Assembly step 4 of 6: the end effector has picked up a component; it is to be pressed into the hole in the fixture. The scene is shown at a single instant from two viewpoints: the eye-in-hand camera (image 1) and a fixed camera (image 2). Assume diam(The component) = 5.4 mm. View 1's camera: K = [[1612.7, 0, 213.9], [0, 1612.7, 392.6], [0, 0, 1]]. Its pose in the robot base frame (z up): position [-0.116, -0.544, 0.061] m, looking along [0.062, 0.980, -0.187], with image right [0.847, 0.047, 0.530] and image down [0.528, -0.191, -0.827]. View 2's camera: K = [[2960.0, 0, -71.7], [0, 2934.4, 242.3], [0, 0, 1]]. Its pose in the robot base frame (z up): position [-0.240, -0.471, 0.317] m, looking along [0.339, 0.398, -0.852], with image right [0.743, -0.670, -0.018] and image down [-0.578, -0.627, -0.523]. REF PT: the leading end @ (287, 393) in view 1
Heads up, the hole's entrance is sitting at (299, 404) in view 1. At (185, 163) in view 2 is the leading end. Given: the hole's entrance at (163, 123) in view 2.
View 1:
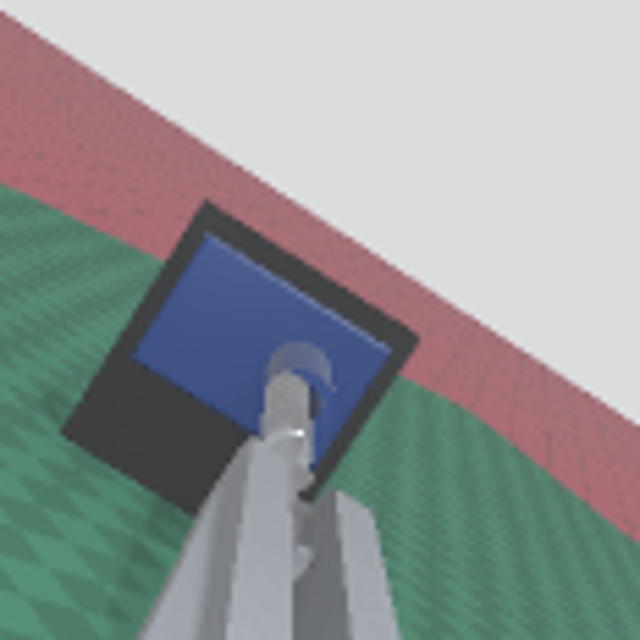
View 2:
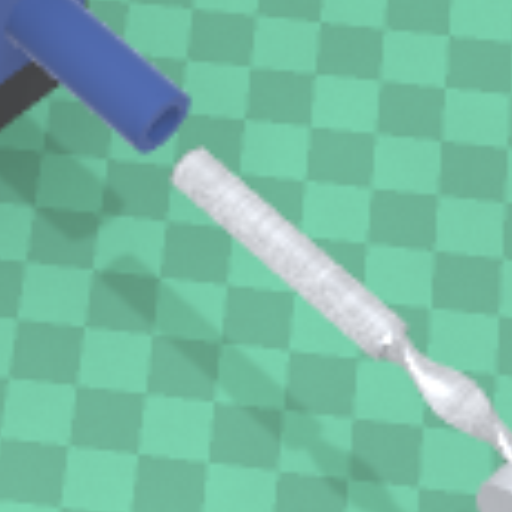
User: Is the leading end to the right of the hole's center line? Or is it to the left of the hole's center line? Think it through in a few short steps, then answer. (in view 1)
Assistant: Leading end at (287, 393), hole at (299, 404)
Gap along the axis ≈ 6.3 mm
Pushed straight in, it lands at (287, 384)
Its miss has a component of 12.7 px left
Scale that way ≈ 7.83 px/mm
Offset = 12.7 / 7.83 = 1.6 mm
Answer: Left
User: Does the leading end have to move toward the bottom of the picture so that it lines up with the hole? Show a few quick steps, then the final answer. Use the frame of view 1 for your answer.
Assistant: Leading end at (287, 393), hole at (299, 404)
Gap along the axis ≈ 6.3 mm
Pushed straight in, it lands at (287, 384)
Its miss has a component of 19.8 px toward the top of the picture
Scale that way ≈ 7.68 px/mm
Offset = 19.8 / 7.68 = 2.6 mm
Answer: Yes
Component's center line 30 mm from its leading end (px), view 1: (286, 448)
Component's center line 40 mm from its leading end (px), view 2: (439, 383)
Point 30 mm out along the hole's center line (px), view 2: (348, 283)
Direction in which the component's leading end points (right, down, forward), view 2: [-0.67, -0.63, 0.40]
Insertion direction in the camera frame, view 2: [-0.67, -0.63, 0.40]
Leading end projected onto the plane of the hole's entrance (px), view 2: (147, 130)
